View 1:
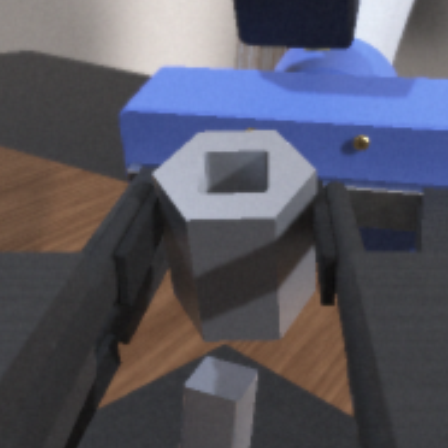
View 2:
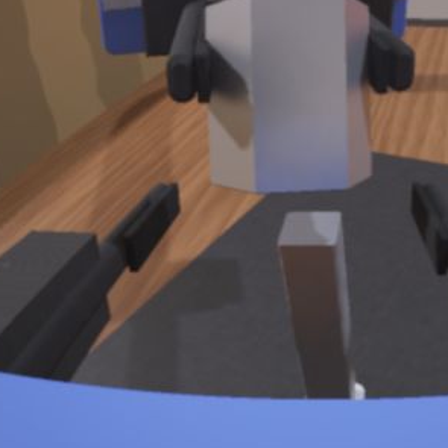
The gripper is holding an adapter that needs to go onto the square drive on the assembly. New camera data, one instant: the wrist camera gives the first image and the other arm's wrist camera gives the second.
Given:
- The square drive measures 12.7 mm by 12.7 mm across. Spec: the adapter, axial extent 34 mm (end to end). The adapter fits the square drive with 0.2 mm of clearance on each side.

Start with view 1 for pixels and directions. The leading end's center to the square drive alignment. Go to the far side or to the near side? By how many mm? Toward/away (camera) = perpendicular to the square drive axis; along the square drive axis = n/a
near side, 7.8 mm

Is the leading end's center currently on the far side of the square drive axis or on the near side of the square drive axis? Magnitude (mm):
far side, 7.8 mm

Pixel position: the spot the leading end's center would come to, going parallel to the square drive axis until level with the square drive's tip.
(237, 359)

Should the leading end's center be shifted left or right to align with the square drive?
left

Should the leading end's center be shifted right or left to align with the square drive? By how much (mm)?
left, 3.0 mm

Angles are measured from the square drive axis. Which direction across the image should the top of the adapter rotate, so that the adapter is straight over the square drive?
Right

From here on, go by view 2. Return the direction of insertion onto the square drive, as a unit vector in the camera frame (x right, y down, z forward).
[0.09, 0.87, 0.49]

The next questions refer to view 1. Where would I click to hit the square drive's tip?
(222, 378)

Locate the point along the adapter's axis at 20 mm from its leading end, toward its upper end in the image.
(238, 224)

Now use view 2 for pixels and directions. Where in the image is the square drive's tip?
(310, 227)

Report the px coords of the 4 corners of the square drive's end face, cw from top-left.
(287, 212), (341, 211), (335, 245), (276, 244)

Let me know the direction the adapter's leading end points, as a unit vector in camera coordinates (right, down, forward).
[0.02, 0.99, 0.15]

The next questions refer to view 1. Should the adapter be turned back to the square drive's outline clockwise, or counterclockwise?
clockwise

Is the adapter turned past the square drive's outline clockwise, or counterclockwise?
counterclockwise

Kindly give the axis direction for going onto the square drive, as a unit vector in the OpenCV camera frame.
[-0.11, 0.95, 0.31]

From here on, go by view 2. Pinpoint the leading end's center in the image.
(292, 180)

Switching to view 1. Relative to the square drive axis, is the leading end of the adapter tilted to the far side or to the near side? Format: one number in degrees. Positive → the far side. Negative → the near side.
20

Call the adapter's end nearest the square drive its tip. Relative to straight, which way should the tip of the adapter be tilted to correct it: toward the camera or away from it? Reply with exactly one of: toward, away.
toward

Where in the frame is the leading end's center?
(244, 292)

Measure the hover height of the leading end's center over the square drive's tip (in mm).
17.0 mm

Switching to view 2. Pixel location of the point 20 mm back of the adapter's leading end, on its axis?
(289, 76)

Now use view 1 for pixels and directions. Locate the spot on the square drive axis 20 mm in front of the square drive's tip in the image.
(229, 295)

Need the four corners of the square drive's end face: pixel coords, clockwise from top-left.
(206, 355), (259, 370), (239, 402), (183, 386)

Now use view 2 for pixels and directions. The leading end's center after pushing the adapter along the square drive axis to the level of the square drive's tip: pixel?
(302, 250)
